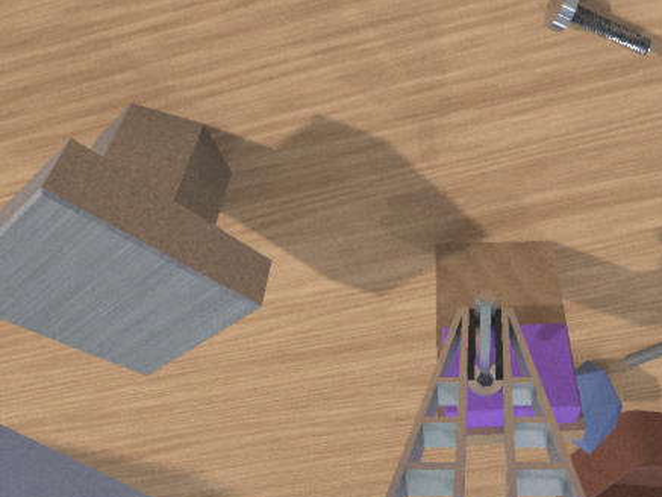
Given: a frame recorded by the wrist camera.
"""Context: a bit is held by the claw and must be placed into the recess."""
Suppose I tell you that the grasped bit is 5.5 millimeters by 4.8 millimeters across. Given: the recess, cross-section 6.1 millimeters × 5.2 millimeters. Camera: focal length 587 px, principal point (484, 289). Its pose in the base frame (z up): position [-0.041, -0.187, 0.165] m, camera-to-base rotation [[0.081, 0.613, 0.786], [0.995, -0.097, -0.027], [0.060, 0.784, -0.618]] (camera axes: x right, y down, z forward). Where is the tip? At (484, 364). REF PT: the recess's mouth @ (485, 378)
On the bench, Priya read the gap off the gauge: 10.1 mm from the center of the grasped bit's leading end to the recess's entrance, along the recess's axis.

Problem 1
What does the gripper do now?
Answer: Swing the bit's tail end 3° to the far side, pivoting on its tip. Turn it 3° counterclockwise, as seen from its tail end. Move the bit 0.5 mm right and 0.9 mm to the far side. Then slide it straight in.
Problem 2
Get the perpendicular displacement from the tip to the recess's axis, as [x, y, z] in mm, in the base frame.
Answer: [0.1, 0.6, -0.8]
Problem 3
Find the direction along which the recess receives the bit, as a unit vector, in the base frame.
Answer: [0.99, -0.10, 0.00]
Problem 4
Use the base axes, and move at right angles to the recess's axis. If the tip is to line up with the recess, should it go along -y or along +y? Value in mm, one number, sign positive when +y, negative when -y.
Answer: 0.6
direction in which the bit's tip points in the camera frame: [-0.01, 0.58, 0.82]
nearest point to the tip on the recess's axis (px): (486, 361)
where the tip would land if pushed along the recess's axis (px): (484, 380)
